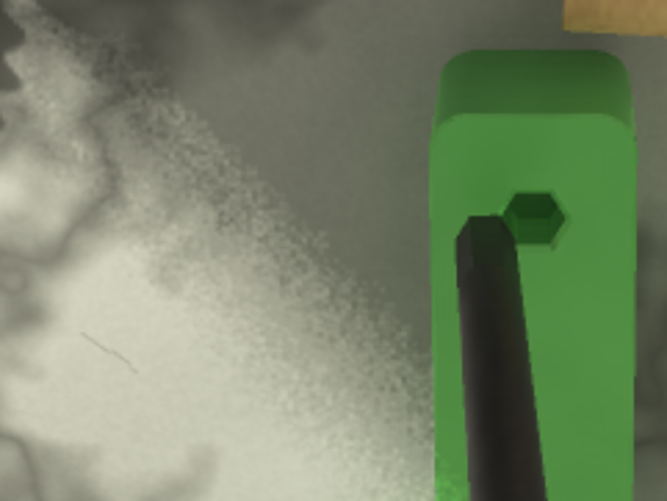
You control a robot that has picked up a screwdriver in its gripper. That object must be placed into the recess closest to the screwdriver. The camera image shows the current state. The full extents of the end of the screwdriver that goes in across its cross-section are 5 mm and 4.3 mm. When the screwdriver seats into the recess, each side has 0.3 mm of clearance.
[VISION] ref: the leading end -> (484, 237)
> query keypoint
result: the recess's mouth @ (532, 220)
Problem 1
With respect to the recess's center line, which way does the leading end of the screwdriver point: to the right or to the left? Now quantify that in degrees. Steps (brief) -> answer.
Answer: Leading end at (484, 237)
30 mm back along its center line: (501, 424)
If it were straight, that would be at (470, 421)
The difference has a component of 31.2 px to the right
At about 14.56 px/mm, that's 31.2 / 14.56 = 2.1 mm
Its tail end leans asin(2.1 / 30) = 4° that way, so its leading end points to the left
Final answer: 4° left
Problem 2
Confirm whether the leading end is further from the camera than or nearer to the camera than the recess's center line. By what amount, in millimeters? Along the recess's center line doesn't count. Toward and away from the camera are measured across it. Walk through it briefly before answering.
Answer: Leading end at (484, 237), recess at (532, 220)
Gap along the axis ≈ 4.3 mm
Pushed straight in, it lands at (486, 216)
Its miss has a component of 2.4 px nearer to the camera
Scale that way ≈ 10.87 px/mm
Offset = 2.4 / 10.87 = 0.2 mm
Final answer: 0.2 mm nearer
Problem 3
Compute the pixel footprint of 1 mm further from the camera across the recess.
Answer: 10.9
